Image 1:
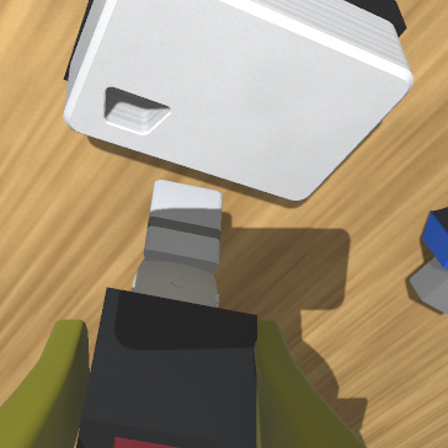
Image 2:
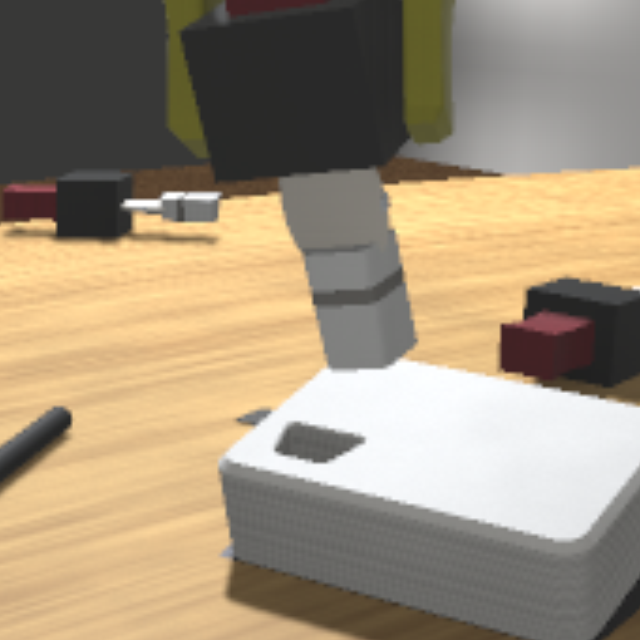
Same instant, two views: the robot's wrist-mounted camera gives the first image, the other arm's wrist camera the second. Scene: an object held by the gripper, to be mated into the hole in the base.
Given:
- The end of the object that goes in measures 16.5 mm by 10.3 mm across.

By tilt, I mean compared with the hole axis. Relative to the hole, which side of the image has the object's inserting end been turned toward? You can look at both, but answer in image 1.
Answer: Right

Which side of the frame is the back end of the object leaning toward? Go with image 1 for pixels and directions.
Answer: Left

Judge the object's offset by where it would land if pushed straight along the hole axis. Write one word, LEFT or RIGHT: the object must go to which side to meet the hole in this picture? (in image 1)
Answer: LEFT

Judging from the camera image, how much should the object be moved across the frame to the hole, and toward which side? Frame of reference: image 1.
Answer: 13 mm toward the left

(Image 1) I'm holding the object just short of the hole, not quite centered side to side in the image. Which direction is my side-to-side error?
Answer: Rightward.

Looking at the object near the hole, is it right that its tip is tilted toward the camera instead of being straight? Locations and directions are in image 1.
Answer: No

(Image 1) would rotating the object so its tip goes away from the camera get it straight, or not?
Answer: no

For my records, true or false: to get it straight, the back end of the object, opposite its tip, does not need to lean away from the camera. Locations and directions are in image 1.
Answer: False

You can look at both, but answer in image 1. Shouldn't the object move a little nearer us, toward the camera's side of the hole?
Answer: Yes

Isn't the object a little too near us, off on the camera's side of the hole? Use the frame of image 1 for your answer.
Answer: No

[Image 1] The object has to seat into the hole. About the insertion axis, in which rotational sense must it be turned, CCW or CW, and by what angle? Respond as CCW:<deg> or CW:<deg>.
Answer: CW:14
